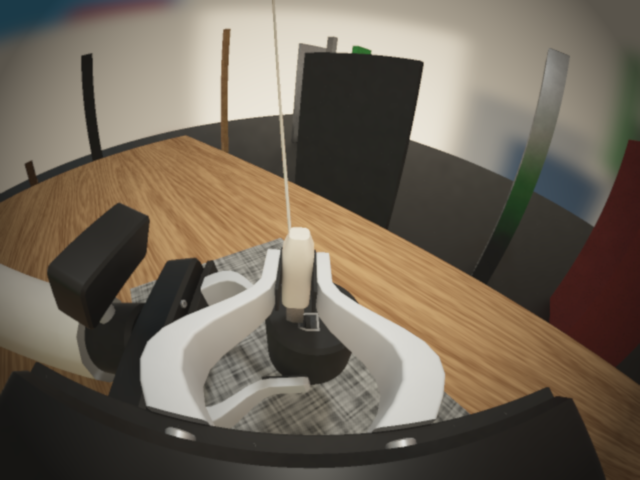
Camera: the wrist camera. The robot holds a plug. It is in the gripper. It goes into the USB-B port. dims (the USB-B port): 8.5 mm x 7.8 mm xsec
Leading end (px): [294, 315]
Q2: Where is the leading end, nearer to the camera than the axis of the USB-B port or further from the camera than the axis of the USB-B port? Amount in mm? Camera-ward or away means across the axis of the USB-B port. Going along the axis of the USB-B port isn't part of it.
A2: 0 mm
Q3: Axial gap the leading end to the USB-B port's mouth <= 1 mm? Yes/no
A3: No
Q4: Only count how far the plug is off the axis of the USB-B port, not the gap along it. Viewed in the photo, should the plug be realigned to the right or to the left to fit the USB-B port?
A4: Right
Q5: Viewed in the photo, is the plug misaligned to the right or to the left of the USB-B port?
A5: Left
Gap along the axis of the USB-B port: 3 mm
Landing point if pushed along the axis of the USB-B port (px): [294, 320]
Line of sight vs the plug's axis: 37 degrees
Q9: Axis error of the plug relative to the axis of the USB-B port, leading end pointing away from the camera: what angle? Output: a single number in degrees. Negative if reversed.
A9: 0
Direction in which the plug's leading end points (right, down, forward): [-0.10, 0.81, 0.58]
